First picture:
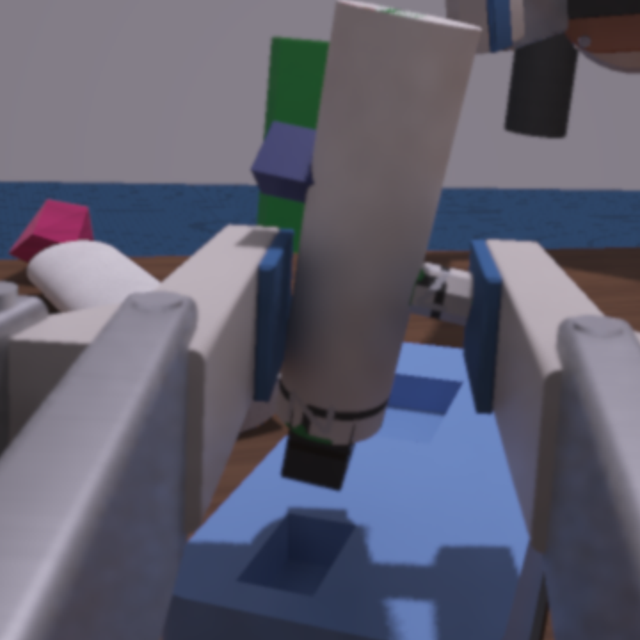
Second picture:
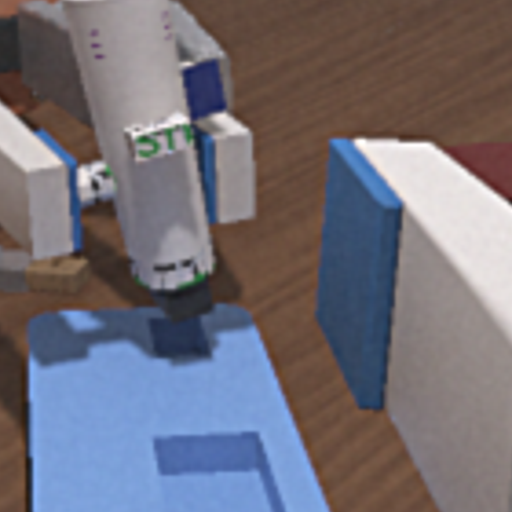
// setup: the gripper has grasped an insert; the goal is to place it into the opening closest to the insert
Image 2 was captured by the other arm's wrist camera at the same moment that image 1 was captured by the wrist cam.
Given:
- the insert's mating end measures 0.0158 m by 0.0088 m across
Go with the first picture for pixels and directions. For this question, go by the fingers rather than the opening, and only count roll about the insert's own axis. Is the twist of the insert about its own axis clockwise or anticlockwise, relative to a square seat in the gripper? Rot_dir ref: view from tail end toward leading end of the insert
Clockwise
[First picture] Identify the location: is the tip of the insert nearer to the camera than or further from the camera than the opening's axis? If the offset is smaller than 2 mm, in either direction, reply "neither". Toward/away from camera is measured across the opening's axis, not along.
Further
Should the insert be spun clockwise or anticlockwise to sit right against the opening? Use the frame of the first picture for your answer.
clockwise
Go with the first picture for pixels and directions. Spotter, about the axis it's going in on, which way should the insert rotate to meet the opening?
Clockwise
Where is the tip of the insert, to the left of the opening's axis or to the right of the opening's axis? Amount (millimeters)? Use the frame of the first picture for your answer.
Right, 3 mm
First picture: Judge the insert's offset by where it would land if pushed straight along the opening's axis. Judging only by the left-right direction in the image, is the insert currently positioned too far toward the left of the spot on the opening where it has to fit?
No
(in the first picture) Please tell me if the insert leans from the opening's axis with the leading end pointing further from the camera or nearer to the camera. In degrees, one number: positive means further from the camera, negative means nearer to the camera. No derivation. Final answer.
4
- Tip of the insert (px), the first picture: (320, 457)
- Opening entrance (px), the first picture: (299, 551)
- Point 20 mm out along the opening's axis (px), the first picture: (300, 416)
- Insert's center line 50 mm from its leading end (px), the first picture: (387, 125)
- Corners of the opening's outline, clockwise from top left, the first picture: (288, 512), (357, 525), (313, 596), (235, 581)
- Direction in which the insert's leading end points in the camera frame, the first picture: [-0.19, 0.96, 0.21]
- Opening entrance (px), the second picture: (178, 336)
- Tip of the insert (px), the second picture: (181, 303)
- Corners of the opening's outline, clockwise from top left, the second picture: (147, 318), (199, 316), (212, 355), (156, 358)
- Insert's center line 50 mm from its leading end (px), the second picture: (128, 60)
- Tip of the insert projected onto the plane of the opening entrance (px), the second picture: (181, 353)
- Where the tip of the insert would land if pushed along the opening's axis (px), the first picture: (320, 524)
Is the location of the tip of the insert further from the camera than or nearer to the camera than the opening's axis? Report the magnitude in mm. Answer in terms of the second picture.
Nearer, 7 mm
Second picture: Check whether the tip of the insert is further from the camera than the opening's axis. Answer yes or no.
No
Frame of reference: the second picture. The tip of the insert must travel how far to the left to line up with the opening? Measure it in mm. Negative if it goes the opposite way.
1
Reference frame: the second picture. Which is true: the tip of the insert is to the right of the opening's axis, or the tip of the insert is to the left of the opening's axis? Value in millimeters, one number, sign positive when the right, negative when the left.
1
